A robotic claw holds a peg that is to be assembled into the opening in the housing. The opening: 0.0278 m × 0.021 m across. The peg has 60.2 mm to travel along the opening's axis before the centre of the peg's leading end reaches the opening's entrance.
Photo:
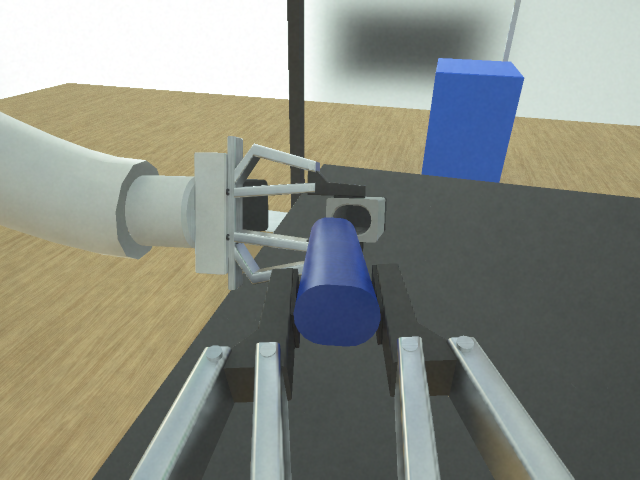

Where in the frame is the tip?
[333, 234]
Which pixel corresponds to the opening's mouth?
[351, 220]
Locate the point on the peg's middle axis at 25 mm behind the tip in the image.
[333, 244]
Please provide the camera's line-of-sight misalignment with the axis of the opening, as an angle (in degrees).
10
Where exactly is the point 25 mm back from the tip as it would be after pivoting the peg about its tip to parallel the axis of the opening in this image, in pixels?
[324, 239]
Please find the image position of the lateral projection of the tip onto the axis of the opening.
[335, 228]
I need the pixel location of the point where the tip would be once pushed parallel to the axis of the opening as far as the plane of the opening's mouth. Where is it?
[349, 225]
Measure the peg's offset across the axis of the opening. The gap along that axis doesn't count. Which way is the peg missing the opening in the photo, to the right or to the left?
It's missing it to the left.
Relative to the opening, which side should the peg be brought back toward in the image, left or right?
Right
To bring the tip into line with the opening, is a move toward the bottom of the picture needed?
no
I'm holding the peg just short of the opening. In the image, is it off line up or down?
down
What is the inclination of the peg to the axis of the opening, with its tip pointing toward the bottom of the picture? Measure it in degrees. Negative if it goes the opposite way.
-5
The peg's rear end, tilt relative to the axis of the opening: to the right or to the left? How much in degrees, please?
12 degrees right
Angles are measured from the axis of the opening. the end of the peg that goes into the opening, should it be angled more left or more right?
right
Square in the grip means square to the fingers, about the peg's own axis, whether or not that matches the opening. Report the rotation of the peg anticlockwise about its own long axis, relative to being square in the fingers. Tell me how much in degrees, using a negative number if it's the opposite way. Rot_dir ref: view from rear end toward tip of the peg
-6
